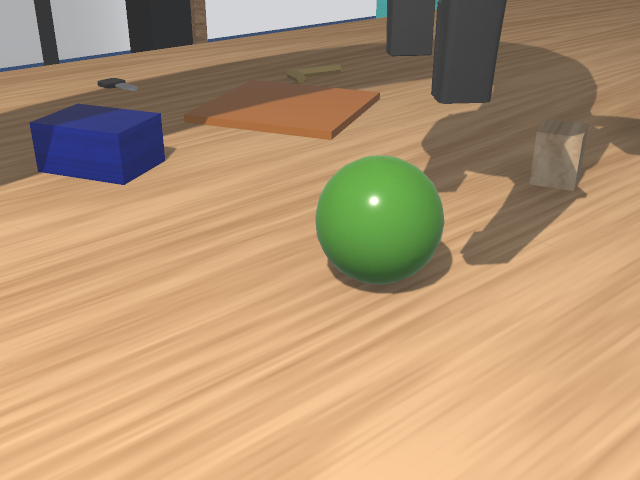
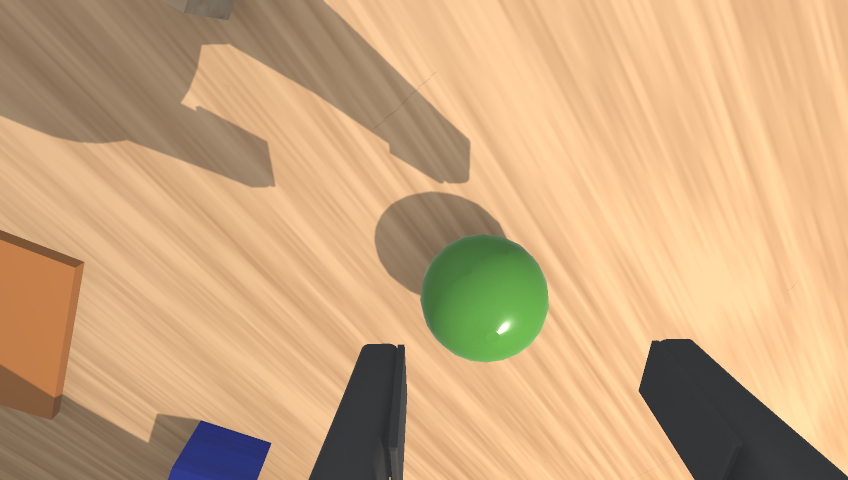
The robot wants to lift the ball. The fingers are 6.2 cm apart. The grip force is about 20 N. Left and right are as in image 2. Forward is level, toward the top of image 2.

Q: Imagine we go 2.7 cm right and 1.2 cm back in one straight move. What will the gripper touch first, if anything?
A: Nothing
